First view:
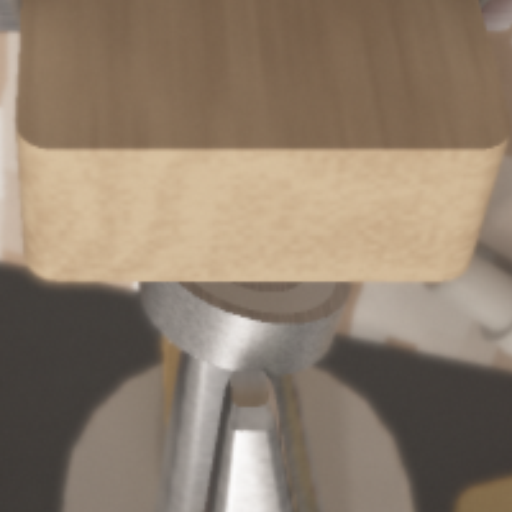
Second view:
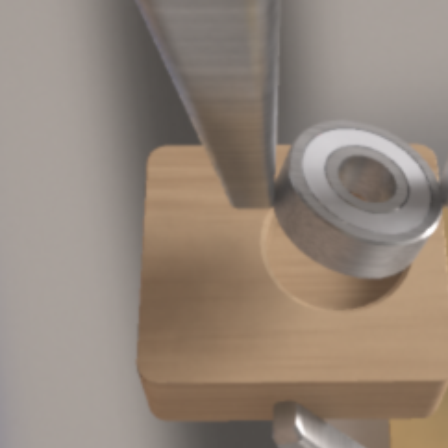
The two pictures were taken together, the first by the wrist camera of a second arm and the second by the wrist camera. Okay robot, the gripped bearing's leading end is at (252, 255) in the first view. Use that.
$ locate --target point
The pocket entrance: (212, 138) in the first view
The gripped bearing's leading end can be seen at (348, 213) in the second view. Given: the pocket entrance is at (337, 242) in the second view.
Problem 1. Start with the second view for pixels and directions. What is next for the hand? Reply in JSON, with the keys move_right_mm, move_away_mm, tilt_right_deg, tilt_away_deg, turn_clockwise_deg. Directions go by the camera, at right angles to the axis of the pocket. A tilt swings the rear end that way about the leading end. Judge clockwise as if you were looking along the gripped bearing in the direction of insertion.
{"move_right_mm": -0.9, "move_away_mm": 4.5, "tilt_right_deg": -14, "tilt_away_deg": -15, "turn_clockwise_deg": 0}
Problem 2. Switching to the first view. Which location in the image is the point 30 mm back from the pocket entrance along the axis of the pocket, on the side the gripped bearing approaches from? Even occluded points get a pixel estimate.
(196, 332)
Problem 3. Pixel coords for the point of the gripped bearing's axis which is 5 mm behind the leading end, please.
(238, 297)
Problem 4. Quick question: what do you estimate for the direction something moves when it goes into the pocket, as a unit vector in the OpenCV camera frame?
[0.00, -0.71, -0.70]
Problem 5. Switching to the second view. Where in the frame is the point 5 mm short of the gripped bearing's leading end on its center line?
(363, 186)
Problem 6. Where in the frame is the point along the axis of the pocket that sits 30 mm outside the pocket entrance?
(354, 119)
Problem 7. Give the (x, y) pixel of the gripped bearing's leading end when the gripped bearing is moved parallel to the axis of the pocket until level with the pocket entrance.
(339, 272)
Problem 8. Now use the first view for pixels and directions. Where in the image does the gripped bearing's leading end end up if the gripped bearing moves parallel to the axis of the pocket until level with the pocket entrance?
(266, 139)
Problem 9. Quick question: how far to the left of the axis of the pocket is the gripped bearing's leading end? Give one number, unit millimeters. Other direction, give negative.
-4.6
